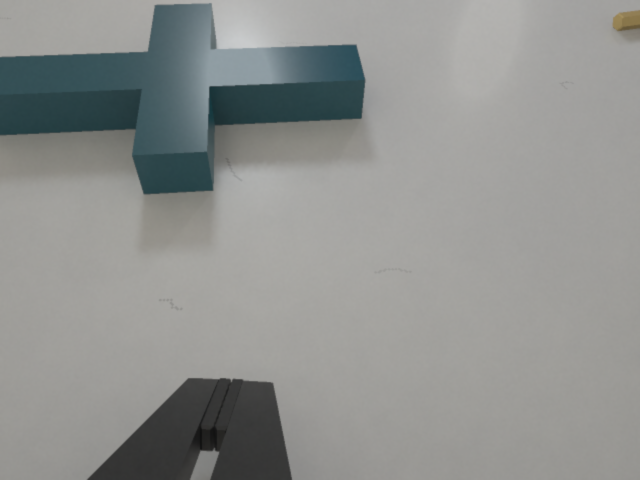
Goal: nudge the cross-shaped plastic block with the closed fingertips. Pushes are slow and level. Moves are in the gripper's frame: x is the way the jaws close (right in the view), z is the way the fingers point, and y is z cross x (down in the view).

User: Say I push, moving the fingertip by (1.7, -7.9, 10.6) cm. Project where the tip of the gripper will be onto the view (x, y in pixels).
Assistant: (332, 40)

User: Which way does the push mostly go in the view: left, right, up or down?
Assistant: up

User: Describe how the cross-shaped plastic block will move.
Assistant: It slides, and turns counterclockwise by about 25° (seen from above).
